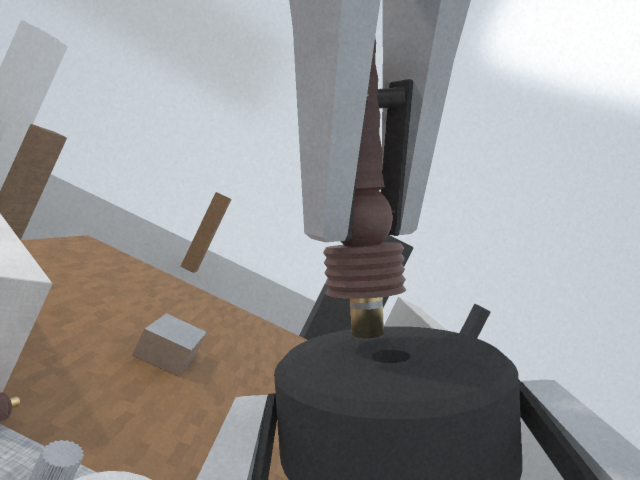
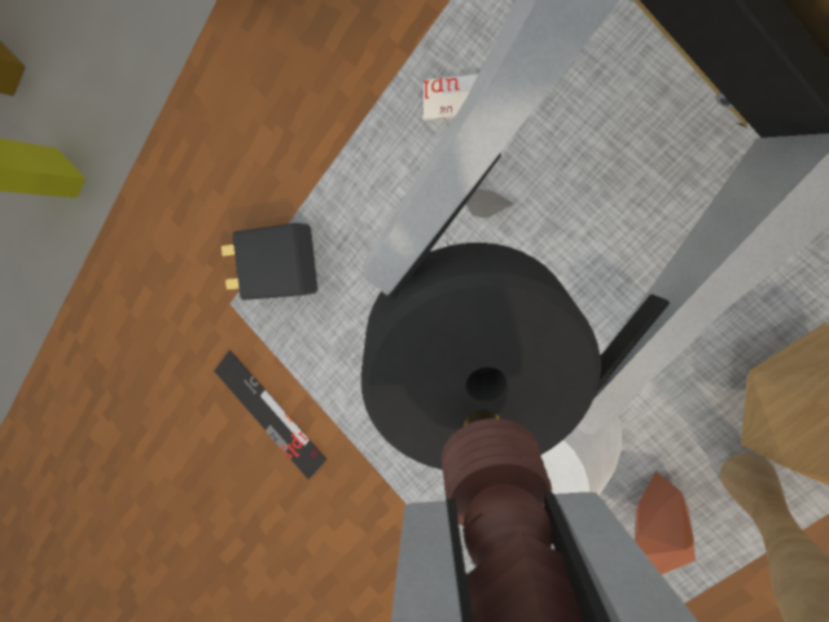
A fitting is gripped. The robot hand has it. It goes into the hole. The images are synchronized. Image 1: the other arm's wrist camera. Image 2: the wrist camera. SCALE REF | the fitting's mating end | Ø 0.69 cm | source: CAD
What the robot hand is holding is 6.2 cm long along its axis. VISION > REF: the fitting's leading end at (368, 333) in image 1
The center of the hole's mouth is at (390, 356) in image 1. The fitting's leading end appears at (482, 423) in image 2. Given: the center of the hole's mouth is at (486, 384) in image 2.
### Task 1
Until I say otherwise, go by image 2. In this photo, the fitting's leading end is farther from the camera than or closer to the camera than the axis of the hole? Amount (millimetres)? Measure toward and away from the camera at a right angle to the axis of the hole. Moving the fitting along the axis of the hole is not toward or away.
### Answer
Farther, 6.5 mm

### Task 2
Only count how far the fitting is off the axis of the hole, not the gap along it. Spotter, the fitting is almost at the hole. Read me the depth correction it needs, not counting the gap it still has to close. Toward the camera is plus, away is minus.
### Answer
+6.5 mm
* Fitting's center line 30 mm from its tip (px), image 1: (359, 194)
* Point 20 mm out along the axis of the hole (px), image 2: (505, 458)
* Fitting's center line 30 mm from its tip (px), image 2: (513, 562)
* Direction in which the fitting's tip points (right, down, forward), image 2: [-0.03, -0.45, 0.89]
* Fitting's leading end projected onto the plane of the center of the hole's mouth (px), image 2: (479, 413)
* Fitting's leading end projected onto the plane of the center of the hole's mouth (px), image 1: (368, 348)
